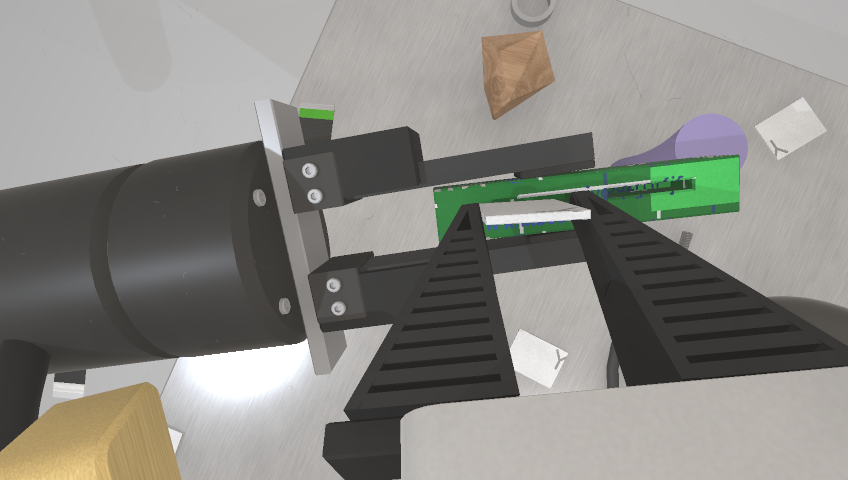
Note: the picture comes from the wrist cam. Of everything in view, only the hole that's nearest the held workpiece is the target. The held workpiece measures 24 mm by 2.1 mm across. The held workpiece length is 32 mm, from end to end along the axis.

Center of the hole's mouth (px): x=535, y=201
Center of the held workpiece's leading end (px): x=513, y=204
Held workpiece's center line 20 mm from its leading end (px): x=527, y=212
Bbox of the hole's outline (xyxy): [494, 192, 576, 211]
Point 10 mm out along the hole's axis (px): x=543, y=204
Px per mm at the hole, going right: 3.3
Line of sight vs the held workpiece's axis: 11°
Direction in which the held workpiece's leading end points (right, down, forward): [0.03, -0.17, 0.98]
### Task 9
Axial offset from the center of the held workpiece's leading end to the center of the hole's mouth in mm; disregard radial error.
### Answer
Can't tell exactly from nearly end-on: roughly 0 to 4 mm. A look from the side would settle it.
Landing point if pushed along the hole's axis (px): x=513, y=204
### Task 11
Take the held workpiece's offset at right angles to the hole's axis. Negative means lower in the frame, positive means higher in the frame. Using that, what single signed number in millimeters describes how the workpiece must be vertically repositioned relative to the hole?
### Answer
+0.9 mm
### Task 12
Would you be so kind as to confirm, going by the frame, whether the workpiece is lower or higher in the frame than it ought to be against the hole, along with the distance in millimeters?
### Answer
Lower, 0.9 mm
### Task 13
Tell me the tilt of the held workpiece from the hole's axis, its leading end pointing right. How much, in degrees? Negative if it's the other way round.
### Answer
0
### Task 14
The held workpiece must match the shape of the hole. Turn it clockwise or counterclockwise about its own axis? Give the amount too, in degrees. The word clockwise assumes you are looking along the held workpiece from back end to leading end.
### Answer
3° counterclockwise
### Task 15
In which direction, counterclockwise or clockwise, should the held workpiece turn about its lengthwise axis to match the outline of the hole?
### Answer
Counterclockwise
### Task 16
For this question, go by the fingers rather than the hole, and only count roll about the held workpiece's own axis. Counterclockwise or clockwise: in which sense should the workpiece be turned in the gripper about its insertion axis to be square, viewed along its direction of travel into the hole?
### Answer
Counterclockwise
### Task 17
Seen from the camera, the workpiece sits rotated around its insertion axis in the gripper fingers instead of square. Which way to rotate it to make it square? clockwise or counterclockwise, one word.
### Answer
counterclockwise
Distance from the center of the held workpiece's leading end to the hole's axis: 6.7 mm
